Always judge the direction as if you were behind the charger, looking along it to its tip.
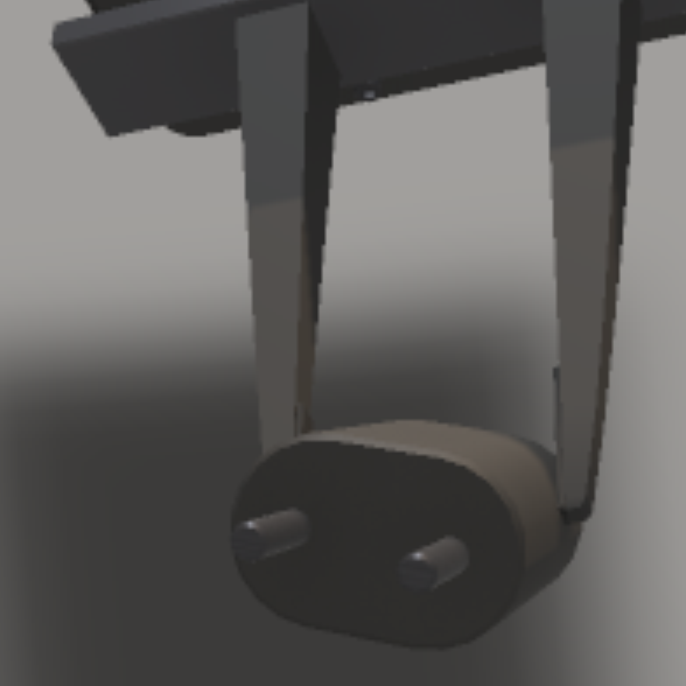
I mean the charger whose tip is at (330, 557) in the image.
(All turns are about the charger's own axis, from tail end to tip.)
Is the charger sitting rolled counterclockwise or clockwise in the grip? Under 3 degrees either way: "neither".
counterclockwise
